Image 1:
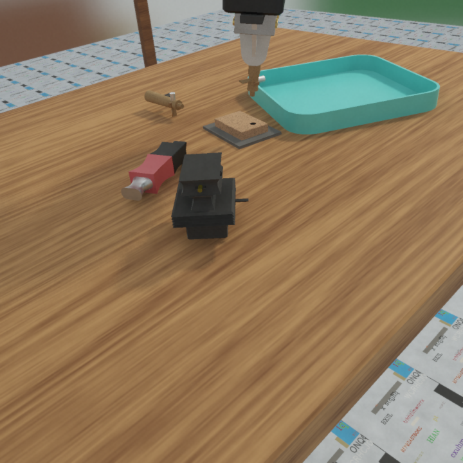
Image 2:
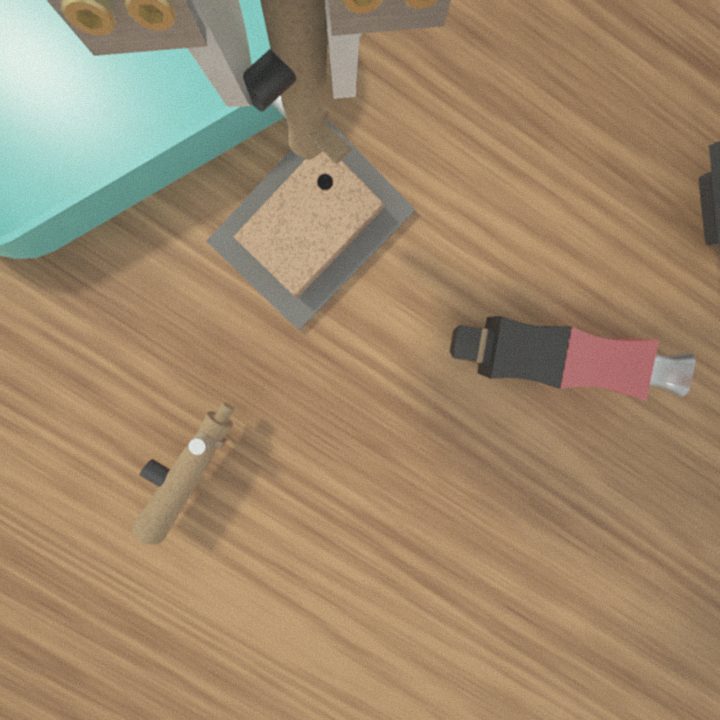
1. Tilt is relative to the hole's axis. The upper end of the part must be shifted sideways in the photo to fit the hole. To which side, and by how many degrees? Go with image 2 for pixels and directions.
Left, 5°
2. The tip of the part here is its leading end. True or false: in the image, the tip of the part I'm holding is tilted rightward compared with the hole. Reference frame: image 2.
False
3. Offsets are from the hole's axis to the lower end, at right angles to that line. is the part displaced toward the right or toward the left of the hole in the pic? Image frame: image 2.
toward the left
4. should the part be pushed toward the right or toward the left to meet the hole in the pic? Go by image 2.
toward the right
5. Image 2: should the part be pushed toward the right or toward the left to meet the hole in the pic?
toward the right
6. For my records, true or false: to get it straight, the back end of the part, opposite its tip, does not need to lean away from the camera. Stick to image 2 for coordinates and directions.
True
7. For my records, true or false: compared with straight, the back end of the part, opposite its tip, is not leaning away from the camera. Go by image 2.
False
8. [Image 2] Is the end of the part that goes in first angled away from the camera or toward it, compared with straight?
toward
